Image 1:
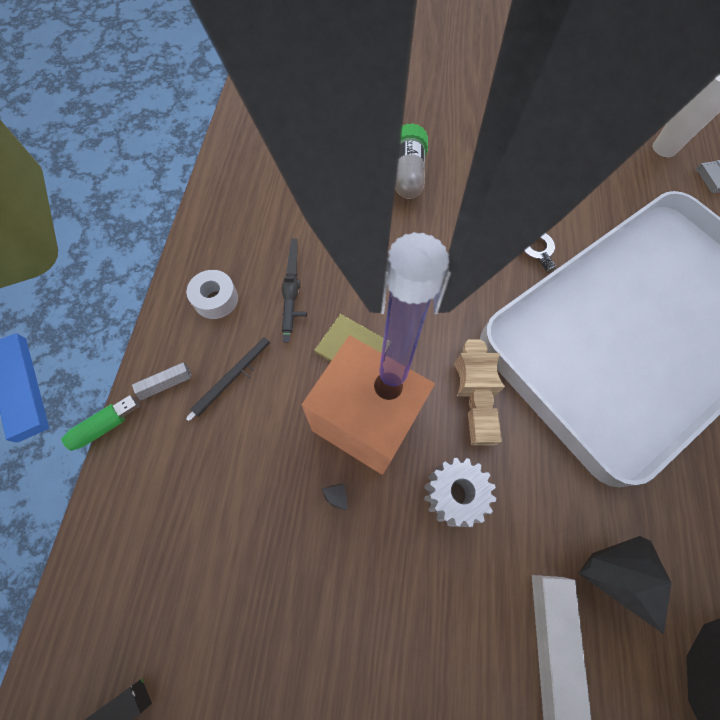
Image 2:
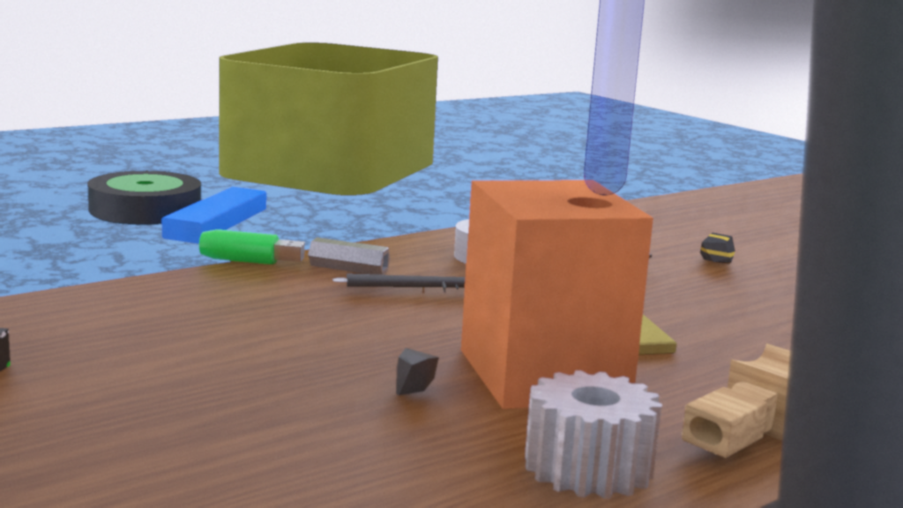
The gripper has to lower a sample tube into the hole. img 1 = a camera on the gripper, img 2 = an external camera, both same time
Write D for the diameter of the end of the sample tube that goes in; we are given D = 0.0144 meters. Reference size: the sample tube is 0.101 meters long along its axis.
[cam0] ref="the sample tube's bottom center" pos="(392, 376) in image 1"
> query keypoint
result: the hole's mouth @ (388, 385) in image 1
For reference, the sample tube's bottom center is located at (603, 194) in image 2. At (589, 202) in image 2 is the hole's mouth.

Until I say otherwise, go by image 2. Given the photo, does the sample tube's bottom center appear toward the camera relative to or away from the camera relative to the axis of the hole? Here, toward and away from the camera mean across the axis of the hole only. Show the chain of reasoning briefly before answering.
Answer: Image 2: bottom at (603, 194), hole at (589, 202)
Image 1: bottom at (392, 376), hole at (388, 385)
Let g be the gap along the axis, d the offset away from image 2's camera, and s the offset to the right in image 2
s ≈ 4.2 mm
In image 2 it looks 3.0 mm out along the axis: 0.97 g + 0.23 d = 3.0
In image 1 it looks 0.8 mm across the axis (right is positive): -0.78 d + 0.62 s = 0.8
Solving: g = 2.5 mm, d = 2.3 mm
Answer: Away
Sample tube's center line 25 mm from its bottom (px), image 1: (396, 357)
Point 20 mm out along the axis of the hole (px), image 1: (392, 372)
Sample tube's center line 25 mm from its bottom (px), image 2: (610, 120)
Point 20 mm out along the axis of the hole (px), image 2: (595, 143)
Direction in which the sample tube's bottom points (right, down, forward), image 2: [-0.06, 0.96, 0.26]
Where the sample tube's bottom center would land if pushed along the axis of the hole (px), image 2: (602, 202)
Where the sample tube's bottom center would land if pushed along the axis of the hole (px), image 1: (392, 378)

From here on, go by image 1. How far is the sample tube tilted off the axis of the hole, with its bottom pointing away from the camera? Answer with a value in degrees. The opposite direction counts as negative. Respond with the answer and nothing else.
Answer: -1
